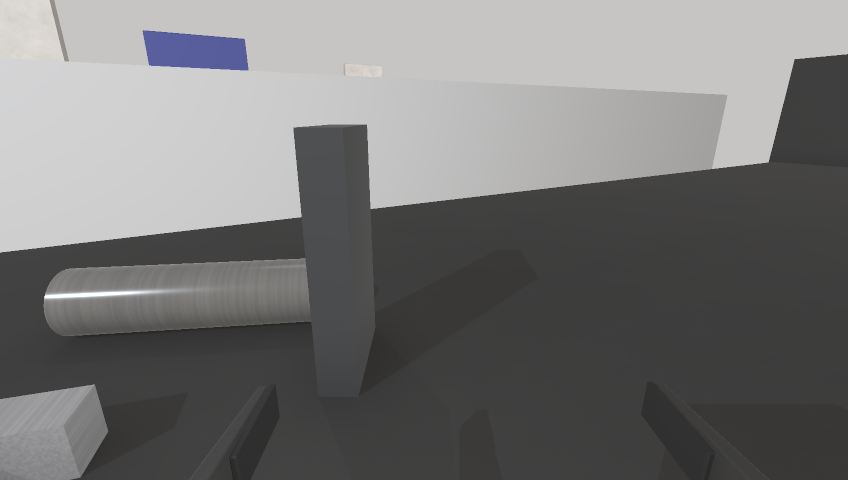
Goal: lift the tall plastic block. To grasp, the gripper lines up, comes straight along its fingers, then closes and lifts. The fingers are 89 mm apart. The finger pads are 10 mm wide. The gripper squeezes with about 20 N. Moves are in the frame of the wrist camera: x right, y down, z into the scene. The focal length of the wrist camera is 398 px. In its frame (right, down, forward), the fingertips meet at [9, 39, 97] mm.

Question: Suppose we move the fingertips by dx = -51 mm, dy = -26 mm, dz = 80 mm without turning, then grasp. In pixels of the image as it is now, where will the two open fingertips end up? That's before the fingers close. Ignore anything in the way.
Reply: [230, 268] and [430, 267]

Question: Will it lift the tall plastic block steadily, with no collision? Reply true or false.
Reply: true
